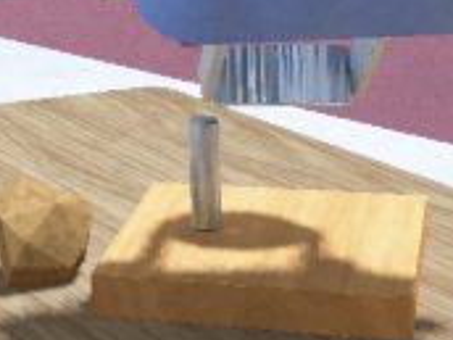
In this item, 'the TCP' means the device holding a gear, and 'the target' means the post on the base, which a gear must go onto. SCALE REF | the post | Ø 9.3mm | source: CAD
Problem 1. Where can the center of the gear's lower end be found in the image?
(280, 104)
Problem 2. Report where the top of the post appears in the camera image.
(204, 117)
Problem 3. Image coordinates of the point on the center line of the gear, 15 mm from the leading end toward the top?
(278, 54)
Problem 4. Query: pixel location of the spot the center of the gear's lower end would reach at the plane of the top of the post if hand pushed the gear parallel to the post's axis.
(280, 125)
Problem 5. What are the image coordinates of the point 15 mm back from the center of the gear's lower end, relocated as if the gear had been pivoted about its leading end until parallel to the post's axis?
(279, 55)
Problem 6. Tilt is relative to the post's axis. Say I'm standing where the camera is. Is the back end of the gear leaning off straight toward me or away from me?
Away
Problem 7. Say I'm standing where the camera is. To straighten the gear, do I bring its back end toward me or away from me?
Toward
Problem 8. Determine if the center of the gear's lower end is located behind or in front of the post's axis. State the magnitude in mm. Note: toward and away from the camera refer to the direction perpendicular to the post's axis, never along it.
Can't tell exactly from this view: probably between 14 mm in front and 2 mm behind. I'd look again from closer, or from another side.
